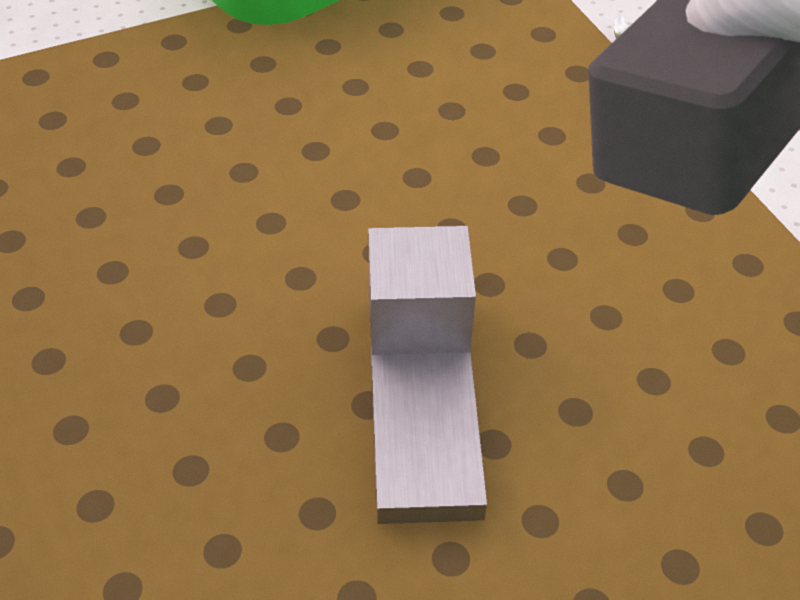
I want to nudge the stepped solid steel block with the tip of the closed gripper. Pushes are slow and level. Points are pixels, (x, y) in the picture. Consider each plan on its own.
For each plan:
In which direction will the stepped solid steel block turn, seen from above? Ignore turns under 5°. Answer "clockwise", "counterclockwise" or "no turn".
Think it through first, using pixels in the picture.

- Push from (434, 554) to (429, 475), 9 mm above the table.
Center of mass: (421, 341)
The line of the push goes through the center of mass.
That leaves almost no lever to turn it.
Answer: no turn

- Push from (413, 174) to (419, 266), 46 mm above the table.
Center of mass: (421, 341)
Looking along the push, its line passes 1 mm right of the center of mass.
That leaves almost no lever to turn it.
Answer: no turn
